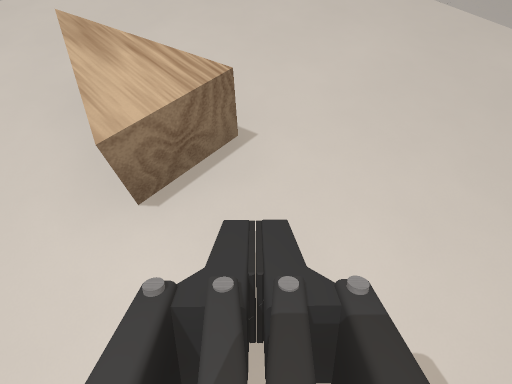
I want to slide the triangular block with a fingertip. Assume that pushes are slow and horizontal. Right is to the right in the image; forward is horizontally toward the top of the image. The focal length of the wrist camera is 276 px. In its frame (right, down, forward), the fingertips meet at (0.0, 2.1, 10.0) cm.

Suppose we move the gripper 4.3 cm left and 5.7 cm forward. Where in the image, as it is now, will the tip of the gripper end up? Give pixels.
(165, 134)

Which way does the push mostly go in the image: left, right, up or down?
up

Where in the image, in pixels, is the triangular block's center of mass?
(140, 101)

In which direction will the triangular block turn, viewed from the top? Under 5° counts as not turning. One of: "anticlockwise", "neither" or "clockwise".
neither

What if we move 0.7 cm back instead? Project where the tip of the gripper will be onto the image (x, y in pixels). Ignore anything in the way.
(255, 268)
